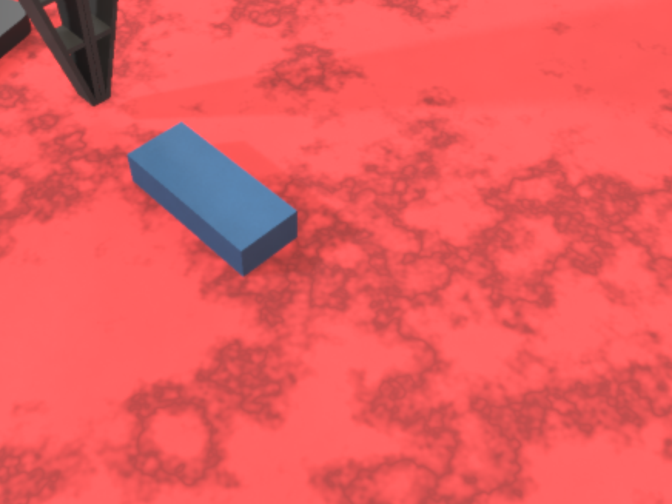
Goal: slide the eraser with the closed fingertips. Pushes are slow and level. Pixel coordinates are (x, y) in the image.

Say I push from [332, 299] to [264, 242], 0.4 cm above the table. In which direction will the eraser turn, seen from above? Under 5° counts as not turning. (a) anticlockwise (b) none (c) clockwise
b
